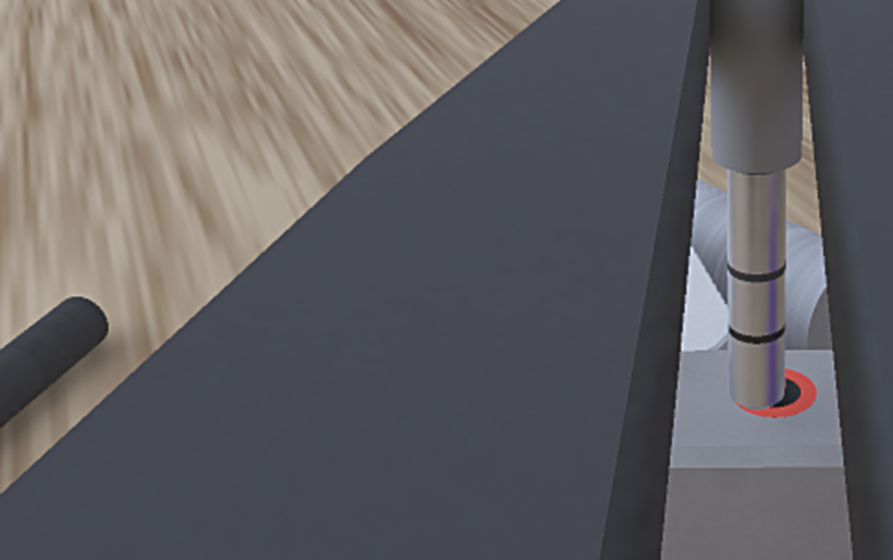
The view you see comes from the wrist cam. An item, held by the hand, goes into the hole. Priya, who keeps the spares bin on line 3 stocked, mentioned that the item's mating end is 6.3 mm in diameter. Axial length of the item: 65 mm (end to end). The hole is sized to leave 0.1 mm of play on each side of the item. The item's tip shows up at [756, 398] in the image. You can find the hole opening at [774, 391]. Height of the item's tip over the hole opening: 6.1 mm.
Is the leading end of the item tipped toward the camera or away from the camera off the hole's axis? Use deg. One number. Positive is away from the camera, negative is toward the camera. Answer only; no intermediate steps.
0
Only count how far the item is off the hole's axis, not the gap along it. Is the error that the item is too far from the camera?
No
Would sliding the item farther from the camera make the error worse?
No
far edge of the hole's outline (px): [774, 376]
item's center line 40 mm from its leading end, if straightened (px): [756, 65]
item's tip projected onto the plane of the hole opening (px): [756, 444]
